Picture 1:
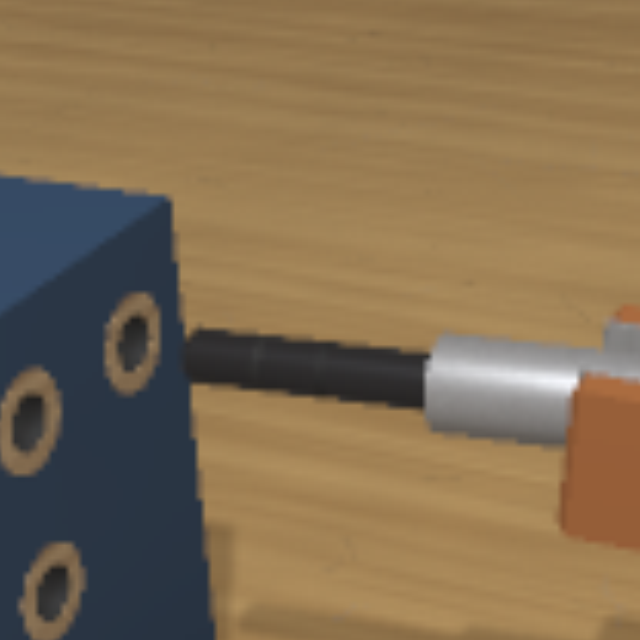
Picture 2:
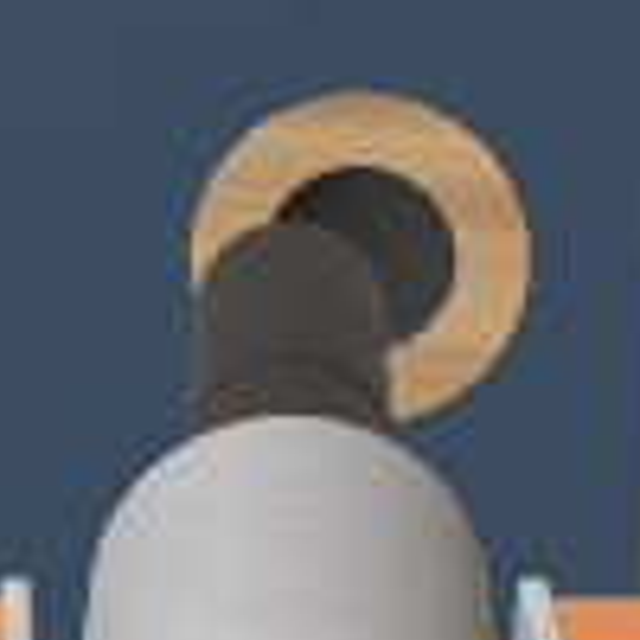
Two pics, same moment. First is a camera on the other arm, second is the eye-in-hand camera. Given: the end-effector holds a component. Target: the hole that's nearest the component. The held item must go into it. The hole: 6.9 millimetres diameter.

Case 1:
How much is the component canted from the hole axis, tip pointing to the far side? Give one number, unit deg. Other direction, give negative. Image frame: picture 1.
-4
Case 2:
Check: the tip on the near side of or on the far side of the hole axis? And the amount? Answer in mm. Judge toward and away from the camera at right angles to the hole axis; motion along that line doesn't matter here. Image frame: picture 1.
2 mm to the near side
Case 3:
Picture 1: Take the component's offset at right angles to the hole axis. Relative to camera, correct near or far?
Far
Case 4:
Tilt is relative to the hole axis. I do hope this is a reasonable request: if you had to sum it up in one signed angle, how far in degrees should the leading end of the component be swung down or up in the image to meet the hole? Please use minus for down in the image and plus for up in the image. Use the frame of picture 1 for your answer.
+3°
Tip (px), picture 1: (189, 354)
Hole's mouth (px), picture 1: (133, 343)
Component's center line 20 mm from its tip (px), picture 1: (355, 373)
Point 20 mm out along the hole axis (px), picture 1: (287, 368)
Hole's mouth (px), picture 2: (358, 261)
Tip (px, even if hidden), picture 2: (288, 305)
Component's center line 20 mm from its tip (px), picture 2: (288, 493)
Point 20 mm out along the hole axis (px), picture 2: (312, 431)
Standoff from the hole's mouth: 9 mm
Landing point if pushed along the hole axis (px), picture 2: (309, 239)
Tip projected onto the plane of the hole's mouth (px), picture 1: (124, 344)
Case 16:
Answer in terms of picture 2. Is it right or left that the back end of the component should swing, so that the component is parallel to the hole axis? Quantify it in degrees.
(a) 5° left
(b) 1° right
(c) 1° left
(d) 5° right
a
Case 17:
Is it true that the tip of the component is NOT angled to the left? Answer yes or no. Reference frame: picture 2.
no
